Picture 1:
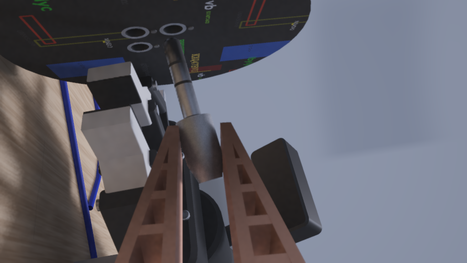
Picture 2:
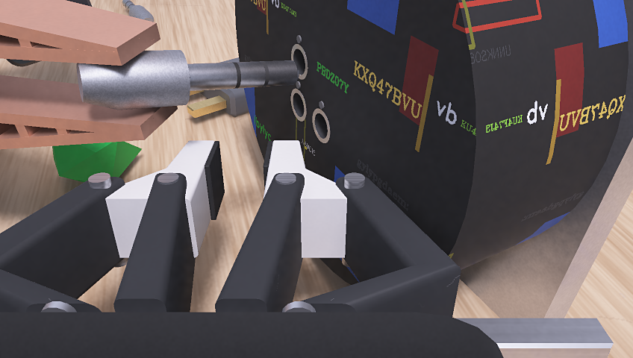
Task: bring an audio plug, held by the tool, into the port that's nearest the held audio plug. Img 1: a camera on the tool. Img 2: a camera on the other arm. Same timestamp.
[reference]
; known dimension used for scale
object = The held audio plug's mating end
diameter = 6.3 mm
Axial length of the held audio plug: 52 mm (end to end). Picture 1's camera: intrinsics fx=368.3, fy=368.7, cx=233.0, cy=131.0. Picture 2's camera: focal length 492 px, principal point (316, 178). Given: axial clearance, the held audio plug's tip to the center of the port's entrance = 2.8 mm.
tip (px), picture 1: (170, 40)
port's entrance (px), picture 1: (173, 29)
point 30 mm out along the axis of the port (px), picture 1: (184, 111)
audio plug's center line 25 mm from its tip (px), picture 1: (189, 106)
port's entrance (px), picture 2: (299, 61)
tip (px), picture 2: (295, 72)
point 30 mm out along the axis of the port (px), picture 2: (190, 82)
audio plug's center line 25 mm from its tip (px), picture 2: (202, 76)
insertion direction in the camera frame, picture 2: [0.87, -0.26, 0.41]
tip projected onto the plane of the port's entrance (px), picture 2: (304, 70)
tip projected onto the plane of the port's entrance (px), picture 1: (169, 33)
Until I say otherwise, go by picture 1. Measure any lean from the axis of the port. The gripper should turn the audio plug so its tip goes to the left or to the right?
So the tip goes to the right.
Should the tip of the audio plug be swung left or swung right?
It should be swung right.
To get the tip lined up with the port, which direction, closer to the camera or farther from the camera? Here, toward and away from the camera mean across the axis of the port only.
closer
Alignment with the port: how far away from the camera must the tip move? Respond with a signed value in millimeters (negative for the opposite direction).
-2.9
